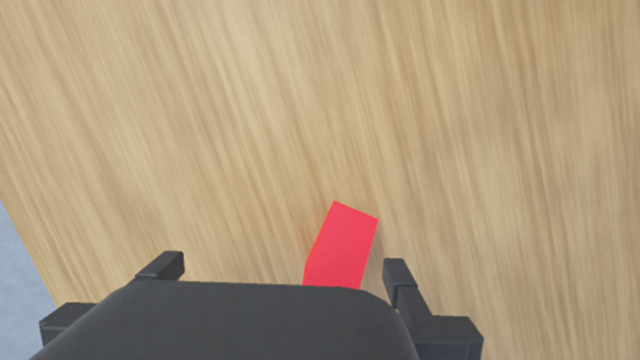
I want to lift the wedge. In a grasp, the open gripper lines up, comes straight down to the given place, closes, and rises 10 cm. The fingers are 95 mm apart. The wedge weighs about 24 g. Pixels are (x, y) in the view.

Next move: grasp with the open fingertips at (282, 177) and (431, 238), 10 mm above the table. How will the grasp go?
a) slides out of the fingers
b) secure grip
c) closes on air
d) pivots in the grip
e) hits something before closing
c
